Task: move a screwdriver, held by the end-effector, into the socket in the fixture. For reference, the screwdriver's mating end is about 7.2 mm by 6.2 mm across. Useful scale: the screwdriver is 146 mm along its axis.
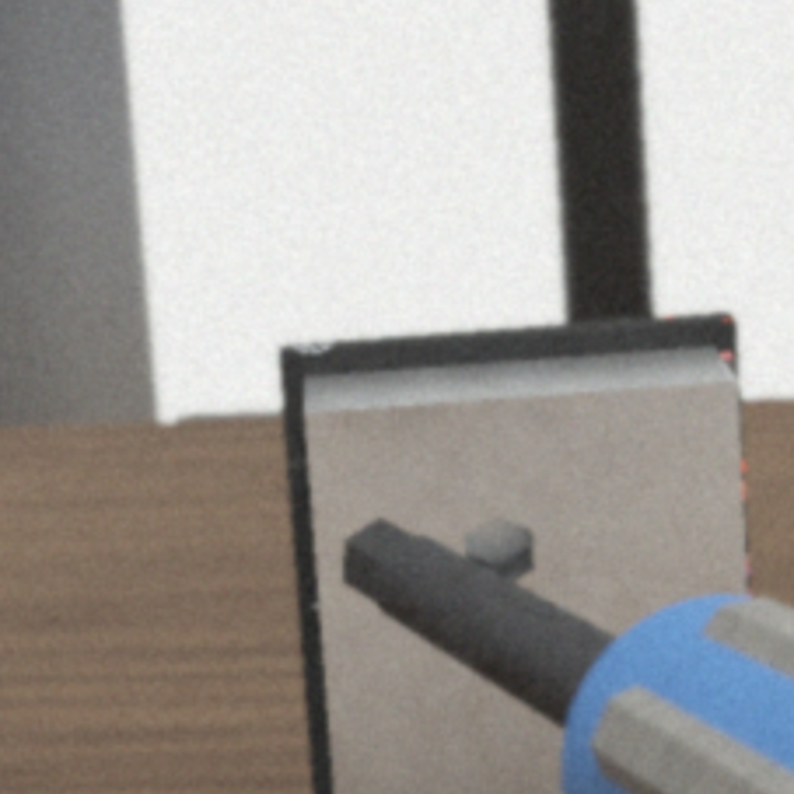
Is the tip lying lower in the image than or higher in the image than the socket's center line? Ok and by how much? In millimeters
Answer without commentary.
Higher, 9.1 mm
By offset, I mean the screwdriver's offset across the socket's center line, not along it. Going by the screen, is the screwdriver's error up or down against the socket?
The error is up on the screen.
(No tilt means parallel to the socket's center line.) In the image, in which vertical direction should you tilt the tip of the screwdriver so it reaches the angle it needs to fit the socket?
Up
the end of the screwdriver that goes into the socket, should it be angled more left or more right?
right
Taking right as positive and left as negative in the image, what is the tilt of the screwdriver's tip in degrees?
-14.3°
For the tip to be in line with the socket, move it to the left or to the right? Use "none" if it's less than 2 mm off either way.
Right
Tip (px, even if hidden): [378, 559]
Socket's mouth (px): [499, 552]
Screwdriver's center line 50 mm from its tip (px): [579, 676]
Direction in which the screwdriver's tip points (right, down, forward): [-0.29, -0.12, 0.95]
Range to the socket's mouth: 29.8 cm
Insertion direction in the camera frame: [-0.04, -0.21, 0.98]
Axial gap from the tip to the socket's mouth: 36.7 mm
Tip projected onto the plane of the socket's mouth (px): [368, 460]
